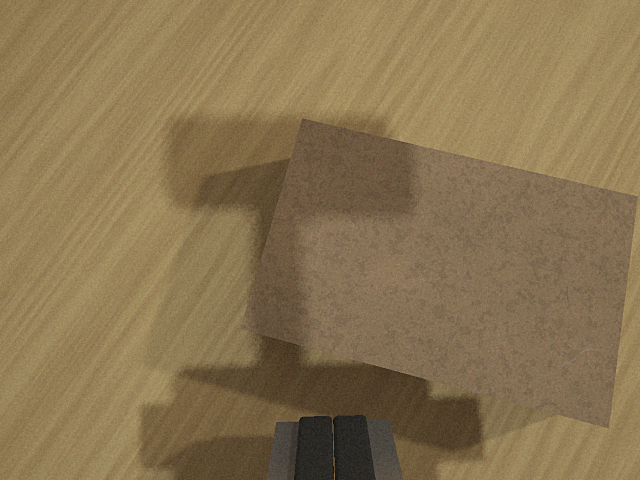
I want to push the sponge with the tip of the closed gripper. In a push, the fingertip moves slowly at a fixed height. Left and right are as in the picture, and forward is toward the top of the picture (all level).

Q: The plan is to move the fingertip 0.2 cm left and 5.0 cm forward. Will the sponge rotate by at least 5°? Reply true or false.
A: true

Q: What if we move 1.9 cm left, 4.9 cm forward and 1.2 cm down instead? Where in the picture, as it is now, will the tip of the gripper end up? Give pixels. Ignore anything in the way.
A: (273, 266)

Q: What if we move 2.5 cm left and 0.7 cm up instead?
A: (235, 440)
